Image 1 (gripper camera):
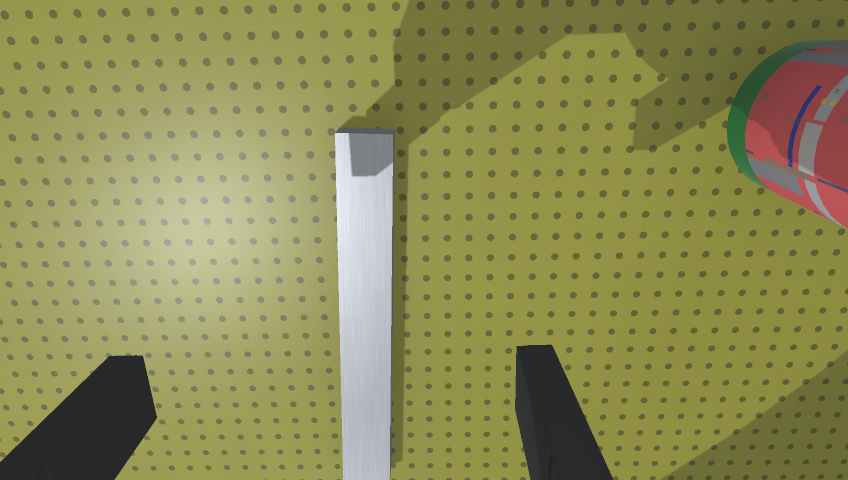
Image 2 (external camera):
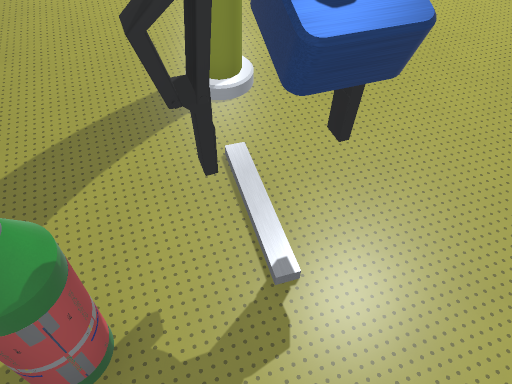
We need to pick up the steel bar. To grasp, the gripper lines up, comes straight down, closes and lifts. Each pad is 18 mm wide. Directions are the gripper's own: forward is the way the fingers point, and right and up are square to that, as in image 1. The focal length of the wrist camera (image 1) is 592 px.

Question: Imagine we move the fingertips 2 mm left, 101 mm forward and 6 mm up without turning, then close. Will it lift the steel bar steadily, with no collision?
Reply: No.

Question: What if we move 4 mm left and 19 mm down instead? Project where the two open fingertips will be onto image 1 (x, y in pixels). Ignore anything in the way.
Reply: (150, 450) and (499, 443)

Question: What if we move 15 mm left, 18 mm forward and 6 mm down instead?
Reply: (129, 370) and (451, 362)

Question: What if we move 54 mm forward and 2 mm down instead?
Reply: (223, 299) and (493, 292)

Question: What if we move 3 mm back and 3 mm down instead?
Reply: (147, 404) and (517, 396)

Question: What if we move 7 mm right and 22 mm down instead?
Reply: (193, 459) and (541, 452)
